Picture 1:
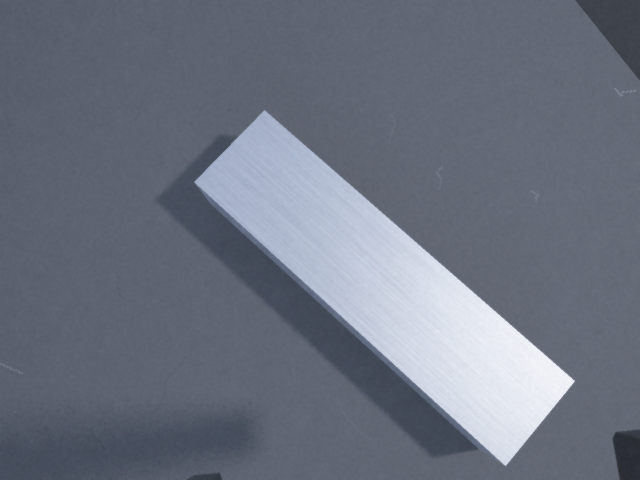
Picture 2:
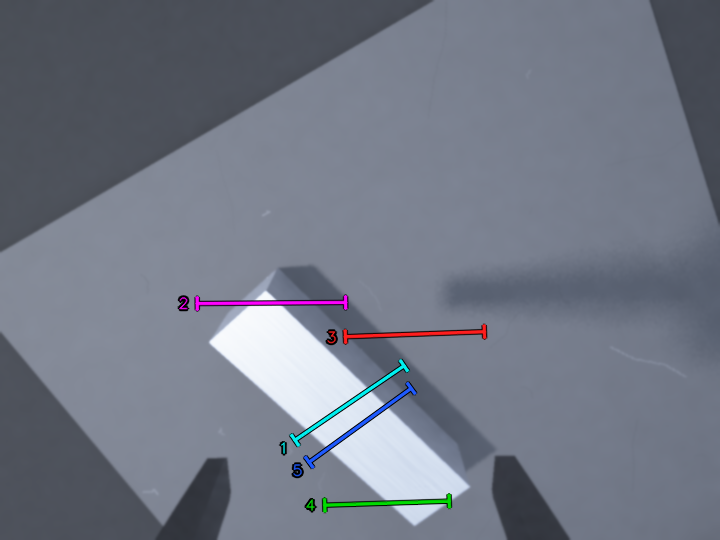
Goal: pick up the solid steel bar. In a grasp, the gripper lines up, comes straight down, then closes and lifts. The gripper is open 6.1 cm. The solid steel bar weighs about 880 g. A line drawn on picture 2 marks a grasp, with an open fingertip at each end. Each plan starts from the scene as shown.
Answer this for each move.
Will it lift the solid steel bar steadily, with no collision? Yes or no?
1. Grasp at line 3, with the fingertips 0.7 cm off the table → No
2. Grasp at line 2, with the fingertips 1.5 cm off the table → No
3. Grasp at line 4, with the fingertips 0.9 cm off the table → No
